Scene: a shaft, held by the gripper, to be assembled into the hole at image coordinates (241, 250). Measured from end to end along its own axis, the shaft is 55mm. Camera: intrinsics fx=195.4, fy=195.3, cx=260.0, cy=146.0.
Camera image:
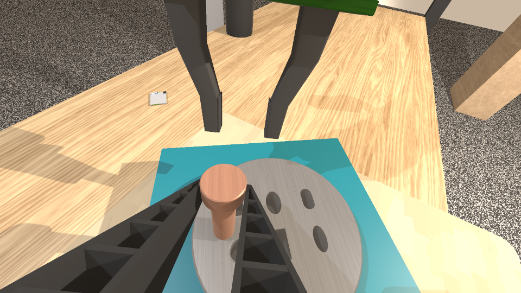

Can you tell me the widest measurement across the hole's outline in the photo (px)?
25
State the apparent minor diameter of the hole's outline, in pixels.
22
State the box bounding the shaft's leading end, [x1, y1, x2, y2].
[213, 218, 234, 239]
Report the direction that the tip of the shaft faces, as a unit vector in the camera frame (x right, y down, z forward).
[-0.13, 0.71, 0.69]
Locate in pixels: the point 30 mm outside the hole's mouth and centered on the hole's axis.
[241, 236]
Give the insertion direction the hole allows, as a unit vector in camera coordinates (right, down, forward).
[-0.08, 0.64, 0.76]
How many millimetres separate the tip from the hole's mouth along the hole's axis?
Can't tell exactly when looking along the axis: probably 0 to 14 mm. A look from the side would settle it.
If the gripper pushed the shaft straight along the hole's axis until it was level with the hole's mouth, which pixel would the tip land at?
[224, 230]
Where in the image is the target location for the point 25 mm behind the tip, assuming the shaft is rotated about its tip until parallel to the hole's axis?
[221, 214]
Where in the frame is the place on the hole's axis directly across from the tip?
[241, 248]
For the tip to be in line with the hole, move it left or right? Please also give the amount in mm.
12.4 mm right
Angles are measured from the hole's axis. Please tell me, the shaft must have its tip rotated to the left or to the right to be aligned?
To the right.
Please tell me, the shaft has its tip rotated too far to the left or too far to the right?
Too far to the left.
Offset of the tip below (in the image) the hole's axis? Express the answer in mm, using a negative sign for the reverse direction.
-11.9
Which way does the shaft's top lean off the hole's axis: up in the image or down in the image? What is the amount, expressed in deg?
5° up
